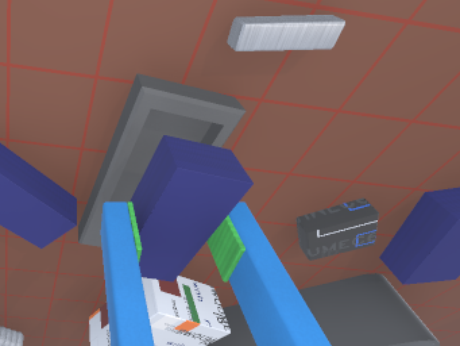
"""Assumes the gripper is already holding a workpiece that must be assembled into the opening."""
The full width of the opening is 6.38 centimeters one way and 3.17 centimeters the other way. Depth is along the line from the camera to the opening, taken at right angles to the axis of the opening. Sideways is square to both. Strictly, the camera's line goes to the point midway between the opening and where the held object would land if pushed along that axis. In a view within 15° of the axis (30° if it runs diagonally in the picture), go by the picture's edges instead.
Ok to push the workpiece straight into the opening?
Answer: Yes. It's lined up and straight, so slide it straight in.
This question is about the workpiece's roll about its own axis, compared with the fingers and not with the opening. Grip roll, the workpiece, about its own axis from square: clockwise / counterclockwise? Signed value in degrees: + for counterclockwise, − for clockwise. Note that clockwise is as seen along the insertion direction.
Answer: -14
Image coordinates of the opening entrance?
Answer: (155, 177)
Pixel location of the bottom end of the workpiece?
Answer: (163, 199)
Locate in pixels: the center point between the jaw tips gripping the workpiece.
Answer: (169, 218)
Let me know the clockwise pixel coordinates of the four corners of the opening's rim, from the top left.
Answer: (150, 108), (224, 125), (158, 227), (102, 217)
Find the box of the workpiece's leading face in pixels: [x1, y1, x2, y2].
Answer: [111, 134, 230, 246]
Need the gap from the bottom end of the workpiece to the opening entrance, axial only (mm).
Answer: 13.7
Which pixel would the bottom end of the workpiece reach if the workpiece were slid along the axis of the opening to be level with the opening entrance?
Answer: (157, 178)
